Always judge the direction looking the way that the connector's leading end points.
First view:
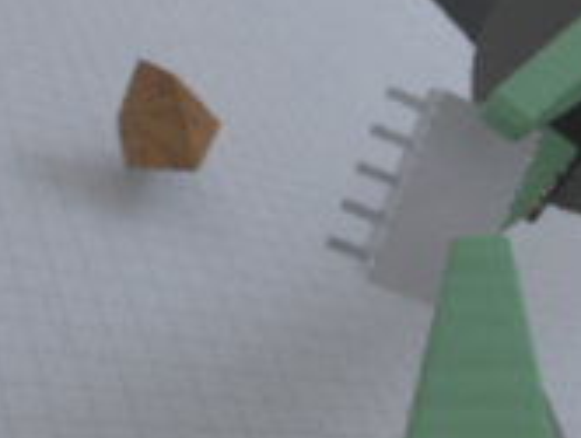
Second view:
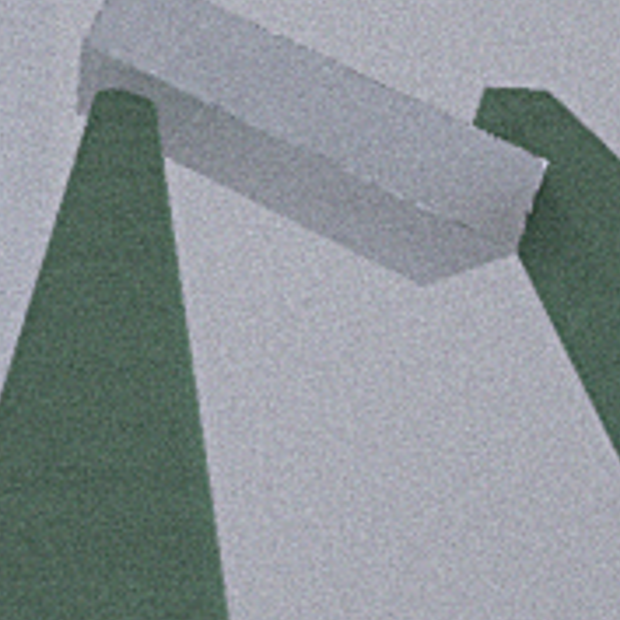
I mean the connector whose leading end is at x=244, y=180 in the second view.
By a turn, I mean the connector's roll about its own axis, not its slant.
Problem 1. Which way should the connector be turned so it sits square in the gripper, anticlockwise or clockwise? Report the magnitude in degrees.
28° anticlockwise
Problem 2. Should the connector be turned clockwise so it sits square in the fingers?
No
